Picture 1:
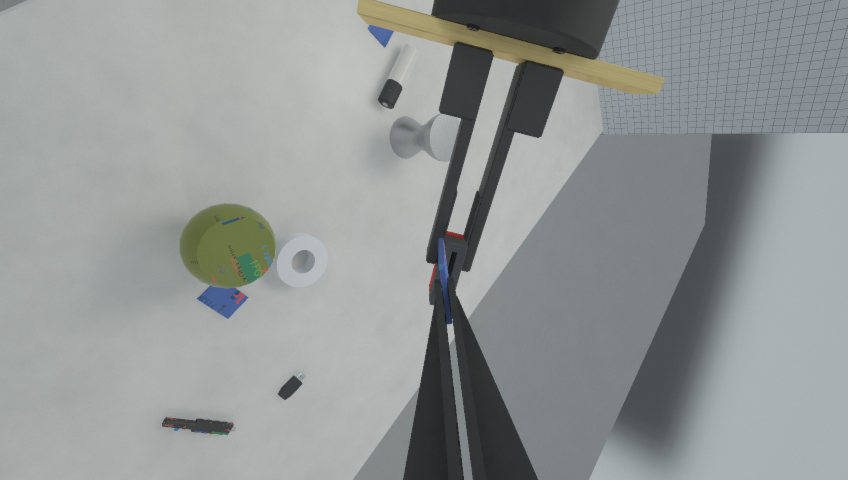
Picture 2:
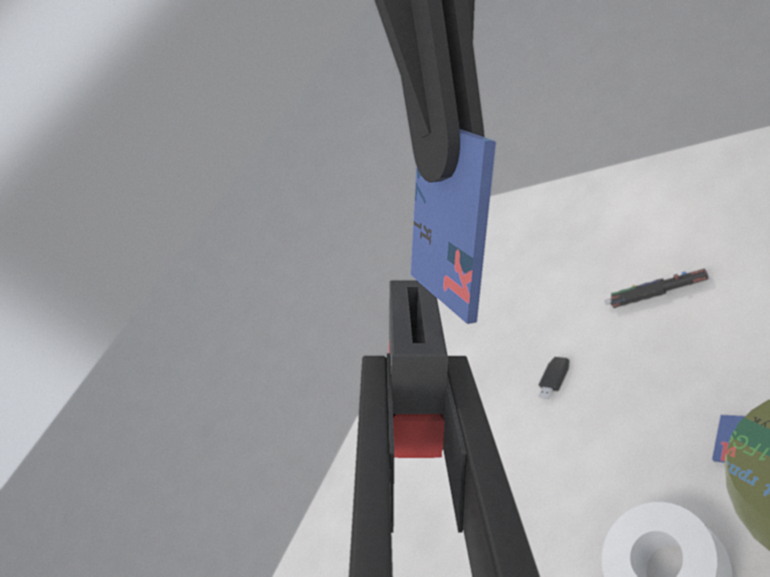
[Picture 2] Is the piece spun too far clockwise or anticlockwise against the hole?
anticlockwise
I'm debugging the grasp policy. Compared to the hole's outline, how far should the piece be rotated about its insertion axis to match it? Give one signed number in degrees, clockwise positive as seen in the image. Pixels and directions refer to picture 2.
22°
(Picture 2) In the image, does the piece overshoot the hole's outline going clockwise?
No.
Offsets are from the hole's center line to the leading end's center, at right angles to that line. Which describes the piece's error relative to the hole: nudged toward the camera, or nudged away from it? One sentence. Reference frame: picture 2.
It's nudged toward the camera.
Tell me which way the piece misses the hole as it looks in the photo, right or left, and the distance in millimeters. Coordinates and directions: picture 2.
Right, 5.0 millimeters
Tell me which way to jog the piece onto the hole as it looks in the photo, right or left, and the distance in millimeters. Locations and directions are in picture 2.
Left, 5.0 millimeters
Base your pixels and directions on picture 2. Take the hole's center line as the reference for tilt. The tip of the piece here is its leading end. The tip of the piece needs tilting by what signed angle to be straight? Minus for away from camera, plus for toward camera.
-3°
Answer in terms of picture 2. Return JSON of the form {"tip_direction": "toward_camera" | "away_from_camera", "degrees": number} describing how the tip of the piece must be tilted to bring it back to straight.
{"tip_direction": "away_from_camera", "degrees": 3}
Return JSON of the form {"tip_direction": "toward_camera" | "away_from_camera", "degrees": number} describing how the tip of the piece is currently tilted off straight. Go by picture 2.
{"tip_direction": "toward_camera", "degrees": 3}
